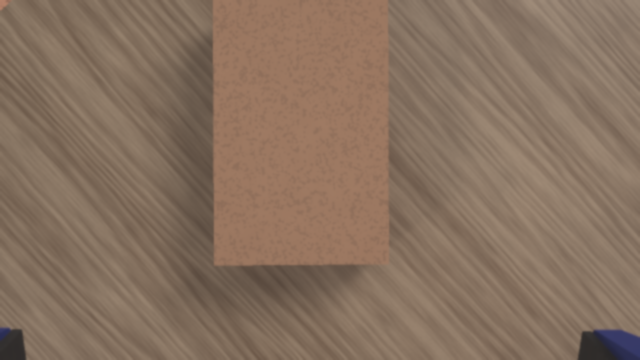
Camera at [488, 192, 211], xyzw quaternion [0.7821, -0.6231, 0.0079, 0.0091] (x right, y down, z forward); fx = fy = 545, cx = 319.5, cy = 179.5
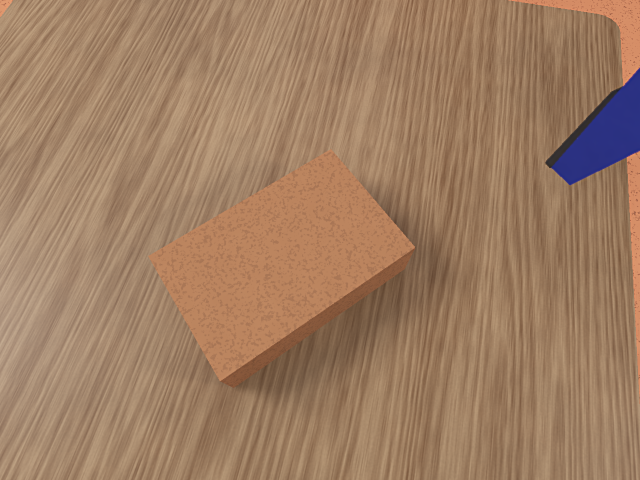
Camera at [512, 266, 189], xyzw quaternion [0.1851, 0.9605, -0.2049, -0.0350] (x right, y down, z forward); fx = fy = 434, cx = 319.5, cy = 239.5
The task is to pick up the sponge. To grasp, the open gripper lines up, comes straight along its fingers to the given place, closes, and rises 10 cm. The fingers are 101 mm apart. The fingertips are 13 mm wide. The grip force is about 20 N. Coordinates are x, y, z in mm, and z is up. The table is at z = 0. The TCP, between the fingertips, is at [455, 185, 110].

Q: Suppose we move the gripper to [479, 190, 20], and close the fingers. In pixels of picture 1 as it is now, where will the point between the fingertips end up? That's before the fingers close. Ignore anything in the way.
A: [307, 201]

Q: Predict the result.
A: It's held firmly, and lifts cleanly.

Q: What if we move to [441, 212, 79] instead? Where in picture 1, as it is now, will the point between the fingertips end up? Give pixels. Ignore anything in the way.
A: [182, 347]

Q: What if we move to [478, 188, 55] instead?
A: [314, 213]
